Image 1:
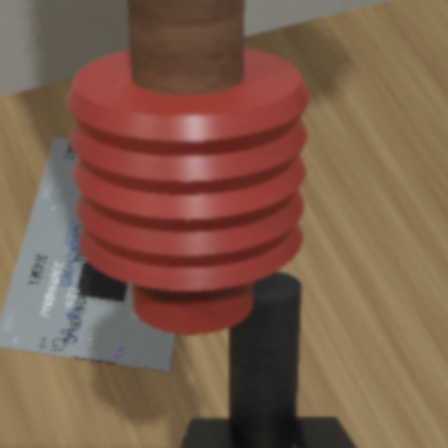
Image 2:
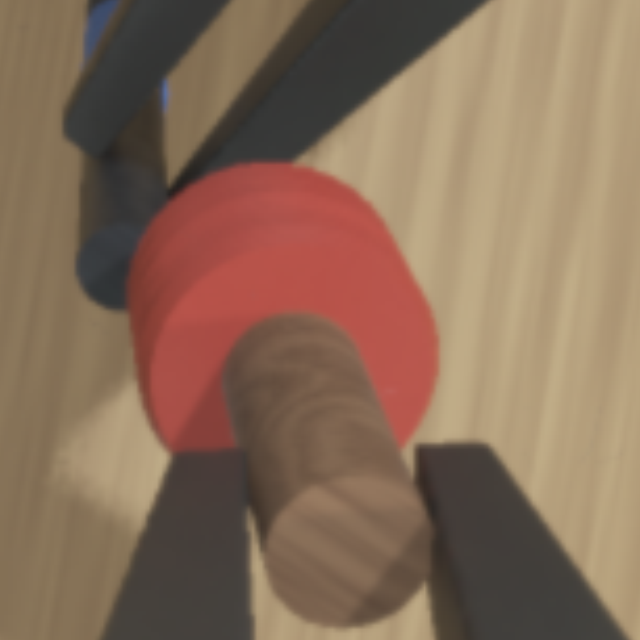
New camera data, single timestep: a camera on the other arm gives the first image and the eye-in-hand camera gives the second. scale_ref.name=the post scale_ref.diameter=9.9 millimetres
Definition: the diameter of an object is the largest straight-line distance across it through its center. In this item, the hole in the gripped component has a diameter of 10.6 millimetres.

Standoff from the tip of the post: 2 mm
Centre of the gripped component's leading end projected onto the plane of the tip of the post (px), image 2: (253, 253)
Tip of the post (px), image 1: (265, 285)
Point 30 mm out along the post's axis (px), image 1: (269, 61)
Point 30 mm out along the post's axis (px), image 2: (123, 408)
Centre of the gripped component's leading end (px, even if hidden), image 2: (254, 260)
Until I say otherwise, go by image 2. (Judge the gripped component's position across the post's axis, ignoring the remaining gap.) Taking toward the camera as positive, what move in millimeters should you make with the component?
-1 mm
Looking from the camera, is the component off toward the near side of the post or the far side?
Near side
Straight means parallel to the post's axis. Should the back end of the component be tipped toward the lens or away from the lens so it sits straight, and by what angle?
Away from the lens, 3.5°
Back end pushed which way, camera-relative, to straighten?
Away from the camera.
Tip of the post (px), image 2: (123, 268)
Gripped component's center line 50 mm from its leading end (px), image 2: (327, 485)
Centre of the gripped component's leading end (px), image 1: (192, 304)
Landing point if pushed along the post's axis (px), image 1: (192, 316)
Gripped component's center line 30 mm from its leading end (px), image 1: (187, 70)
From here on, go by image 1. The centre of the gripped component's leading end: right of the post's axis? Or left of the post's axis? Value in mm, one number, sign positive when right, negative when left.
-9
